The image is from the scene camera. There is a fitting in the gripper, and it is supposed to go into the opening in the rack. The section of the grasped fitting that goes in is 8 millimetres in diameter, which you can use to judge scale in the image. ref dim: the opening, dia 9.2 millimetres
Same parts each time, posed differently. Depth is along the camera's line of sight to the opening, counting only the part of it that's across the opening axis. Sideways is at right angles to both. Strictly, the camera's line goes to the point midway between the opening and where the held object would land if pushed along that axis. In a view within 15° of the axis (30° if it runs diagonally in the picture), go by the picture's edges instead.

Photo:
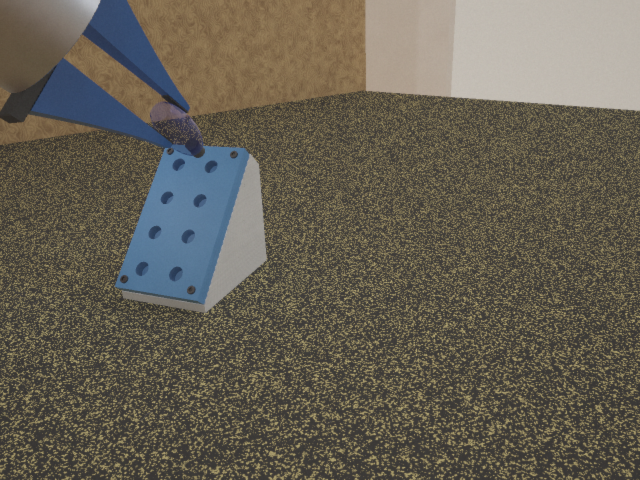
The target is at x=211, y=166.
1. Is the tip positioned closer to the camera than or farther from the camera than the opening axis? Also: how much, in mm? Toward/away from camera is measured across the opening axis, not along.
closer, 2 mm

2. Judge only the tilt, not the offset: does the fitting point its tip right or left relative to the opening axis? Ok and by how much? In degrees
0.0°

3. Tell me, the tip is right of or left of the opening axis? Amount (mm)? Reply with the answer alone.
right, 1 mm

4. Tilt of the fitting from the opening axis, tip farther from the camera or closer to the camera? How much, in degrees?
0.0°

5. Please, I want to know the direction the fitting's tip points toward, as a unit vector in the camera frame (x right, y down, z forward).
[0.29, 0.37, 0.88]

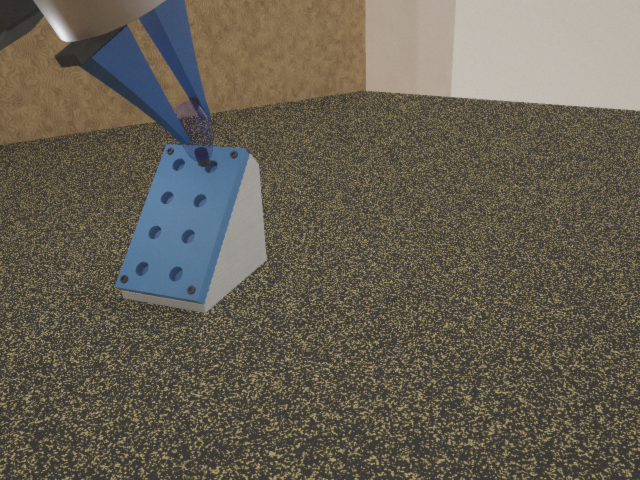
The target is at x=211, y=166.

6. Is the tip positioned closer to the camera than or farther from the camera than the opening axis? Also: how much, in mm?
farther, 3 mm

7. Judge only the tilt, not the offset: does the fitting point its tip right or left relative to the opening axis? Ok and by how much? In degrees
left, 20.4°

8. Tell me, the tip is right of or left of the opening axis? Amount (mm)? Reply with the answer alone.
left, 1 mm

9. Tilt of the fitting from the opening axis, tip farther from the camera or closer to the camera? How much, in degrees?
closer, 2.9°

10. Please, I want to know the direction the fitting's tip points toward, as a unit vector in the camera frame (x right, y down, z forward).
[0.05, 0.62, 0.78]

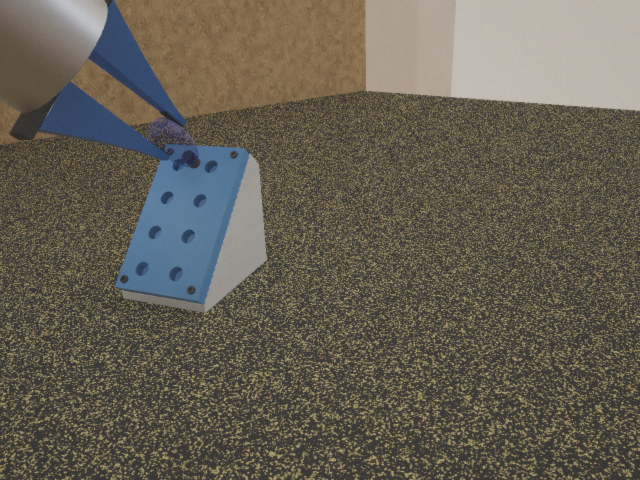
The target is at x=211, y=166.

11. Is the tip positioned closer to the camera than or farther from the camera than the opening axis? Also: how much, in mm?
farther, 11 mm

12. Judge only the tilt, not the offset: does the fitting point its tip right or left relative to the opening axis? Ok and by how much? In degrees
0.0°

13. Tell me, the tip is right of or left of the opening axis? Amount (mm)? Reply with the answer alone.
left, 6 mm

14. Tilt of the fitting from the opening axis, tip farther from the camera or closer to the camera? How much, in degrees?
0.0°

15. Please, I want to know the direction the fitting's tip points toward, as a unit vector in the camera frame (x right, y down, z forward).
[0.29, 0.37, 0.88]

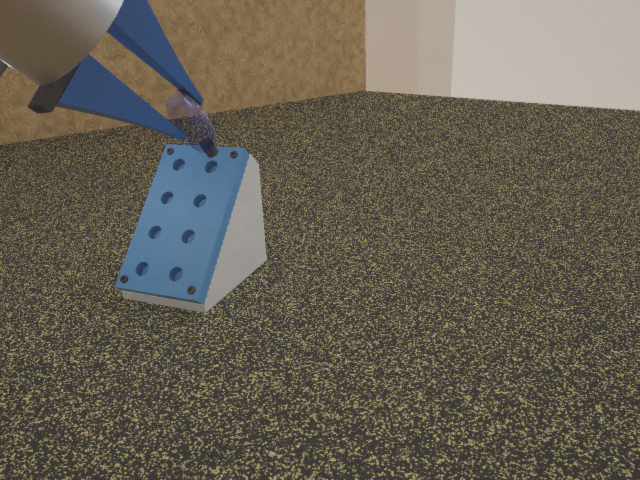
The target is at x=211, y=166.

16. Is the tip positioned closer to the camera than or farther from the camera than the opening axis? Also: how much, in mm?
farther, 1 mm

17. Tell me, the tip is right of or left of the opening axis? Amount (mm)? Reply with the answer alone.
right, 7 mm

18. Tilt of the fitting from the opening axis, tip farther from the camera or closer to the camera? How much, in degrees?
closer, 17.0°

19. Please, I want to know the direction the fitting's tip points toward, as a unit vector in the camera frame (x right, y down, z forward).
[0.37, 0.61, 0.70]

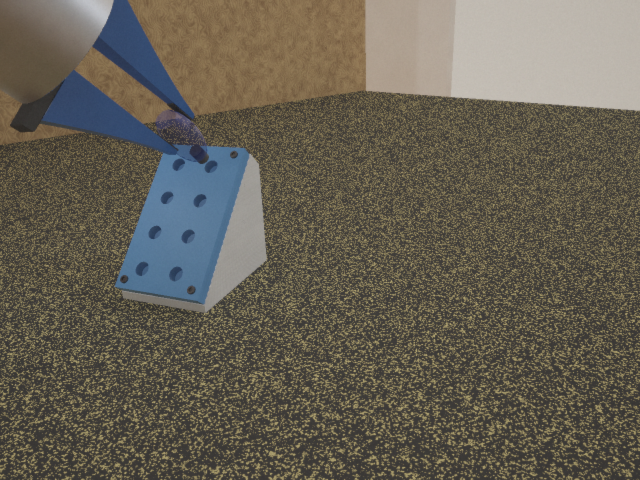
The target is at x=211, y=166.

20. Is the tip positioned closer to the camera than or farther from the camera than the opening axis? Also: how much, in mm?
0 mm

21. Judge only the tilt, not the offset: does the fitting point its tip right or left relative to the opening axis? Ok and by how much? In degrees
0.0°

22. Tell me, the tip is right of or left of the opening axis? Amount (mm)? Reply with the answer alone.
0 mm

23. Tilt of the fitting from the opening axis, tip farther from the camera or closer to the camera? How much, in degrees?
0.0°

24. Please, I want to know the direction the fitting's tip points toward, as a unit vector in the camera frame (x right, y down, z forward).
[0.29, 0.37, 0.88]

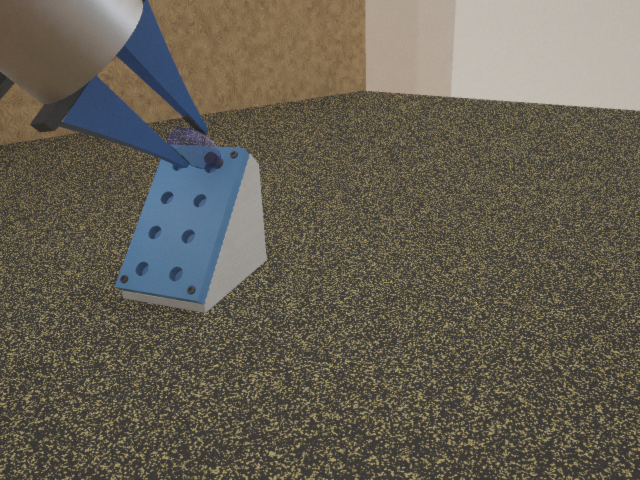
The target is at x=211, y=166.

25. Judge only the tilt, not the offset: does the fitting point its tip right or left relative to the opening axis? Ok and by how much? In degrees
right, 9.7°

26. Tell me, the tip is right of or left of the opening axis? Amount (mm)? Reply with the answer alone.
right, 5 mm

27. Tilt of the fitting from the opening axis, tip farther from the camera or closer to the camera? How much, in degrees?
farther, 4.6°

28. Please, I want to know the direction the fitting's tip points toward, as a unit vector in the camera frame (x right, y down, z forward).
[0.36, 0.20, 0.91]
